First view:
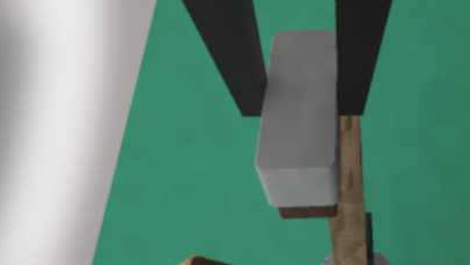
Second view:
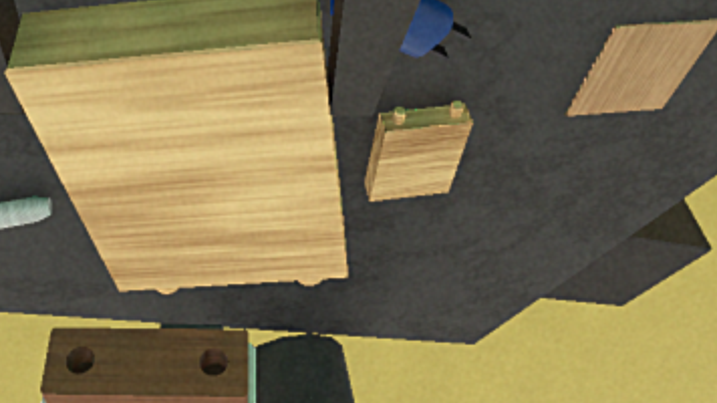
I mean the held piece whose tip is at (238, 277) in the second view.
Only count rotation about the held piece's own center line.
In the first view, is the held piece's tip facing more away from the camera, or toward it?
toward
